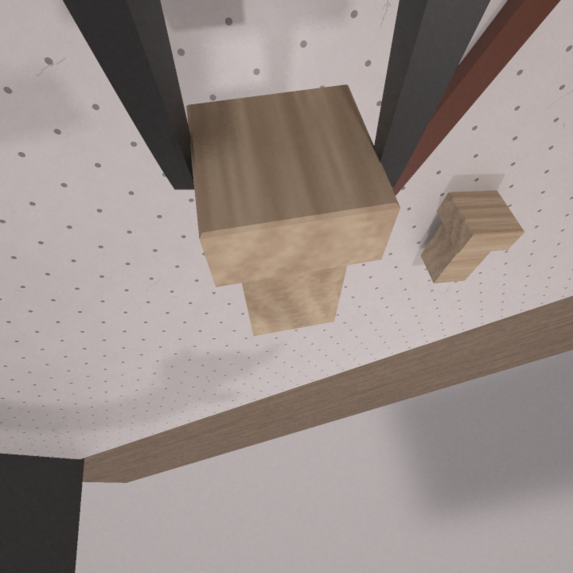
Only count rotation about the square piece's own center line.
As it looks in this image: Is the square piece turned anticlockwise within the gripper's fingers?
yes
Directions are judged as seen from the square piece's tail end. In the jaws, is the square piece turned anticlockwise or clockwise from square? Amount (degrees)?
anticlockwise, 11 degrees
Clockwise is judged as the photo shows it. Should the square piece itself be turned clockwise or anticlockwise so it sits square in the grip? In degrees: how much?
clockwise, 11 degrees
